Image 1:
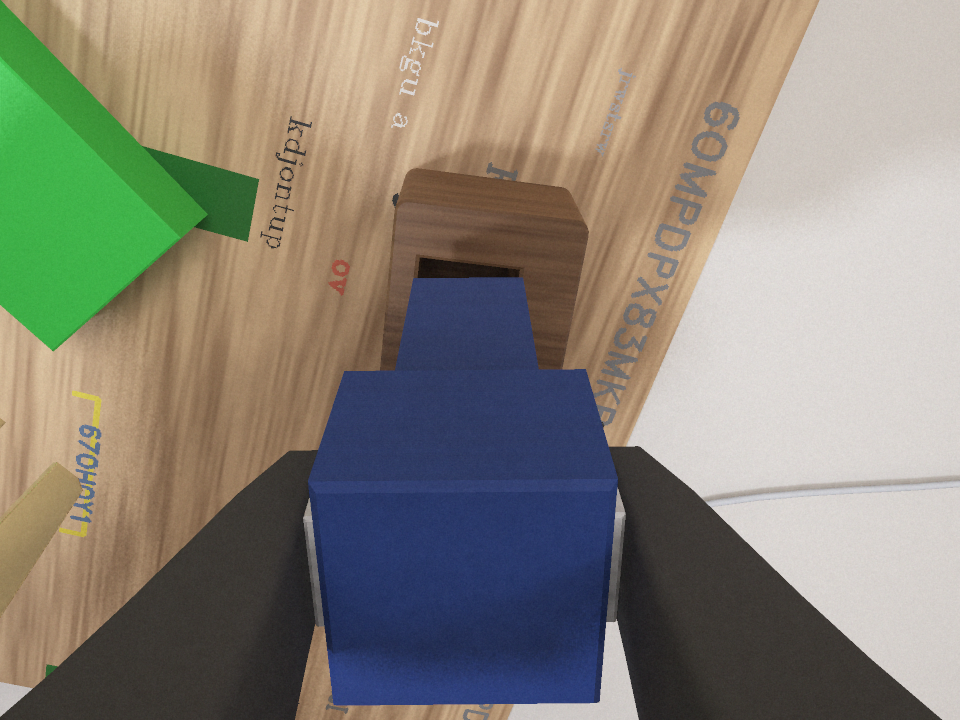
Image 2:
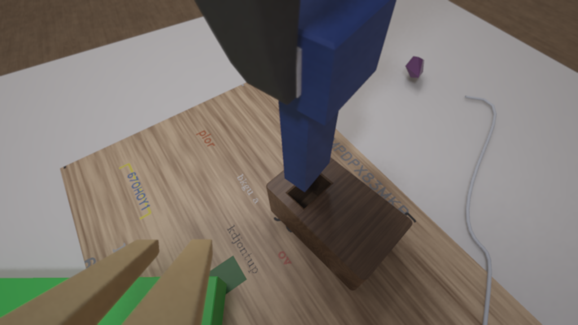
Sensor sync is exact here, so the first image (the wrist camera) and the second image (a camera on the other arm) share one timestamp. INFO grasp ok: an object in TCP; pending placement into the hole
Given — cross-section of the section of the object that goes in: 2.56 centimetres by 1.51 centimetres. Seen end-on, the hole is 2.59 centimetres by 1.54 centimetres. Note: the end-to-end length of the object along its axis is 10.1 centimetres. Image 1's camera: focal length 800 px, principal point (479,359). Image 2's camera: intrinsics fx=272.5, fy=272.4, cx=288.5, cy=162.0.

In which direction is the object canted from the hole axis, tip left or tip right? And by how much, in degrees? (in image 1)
0.4° right

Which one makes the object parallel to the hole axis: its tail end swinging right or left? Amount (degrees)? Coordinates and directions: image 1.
0.4° right

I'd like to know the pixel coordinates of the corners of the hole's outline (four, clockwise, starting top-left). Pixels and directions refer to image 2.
(287,192), (314,169), (331,183), (304,208)

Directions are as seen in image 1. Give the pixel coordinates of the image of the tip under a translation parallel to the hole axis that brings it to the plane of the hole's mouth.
(468,282)

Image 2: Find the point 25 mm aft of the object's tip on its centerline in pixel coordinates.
(308,146)

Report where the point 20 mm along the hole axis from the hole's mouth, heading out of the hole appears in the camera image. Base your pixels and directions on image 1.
(466,322)

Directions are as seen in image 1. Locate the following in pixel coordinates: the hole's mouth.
(466,292)

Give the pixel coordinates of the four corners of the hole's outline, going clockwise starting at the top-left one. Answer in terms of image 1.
(419,258), (520,270), (511,326), (413,314)

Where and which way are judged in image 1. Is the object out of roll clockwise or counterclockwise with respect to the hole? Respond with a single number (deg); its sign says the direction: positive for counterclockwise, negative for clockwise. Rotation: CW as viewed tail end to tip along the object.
+7.9

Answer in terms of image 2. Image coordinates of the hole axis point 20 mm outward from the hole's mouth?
(310,171)

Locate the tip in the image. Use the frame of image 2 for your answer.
(307,171)

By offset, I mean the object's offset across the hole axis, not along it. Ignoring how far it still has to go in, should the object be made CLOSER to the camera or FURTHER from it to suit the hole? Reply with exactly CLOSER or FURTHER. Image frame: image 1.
FURTHER

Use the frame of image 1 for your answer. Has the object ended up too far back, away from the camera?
No

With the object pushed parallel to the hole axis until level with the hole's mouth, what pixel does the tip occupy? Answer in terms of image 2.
(306,184)

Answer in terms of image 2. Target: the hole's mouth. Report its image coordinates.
(309,187)

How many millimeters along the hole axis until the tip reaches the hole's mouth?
17.4 mm

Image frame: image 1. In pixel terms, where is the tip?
(468,306)
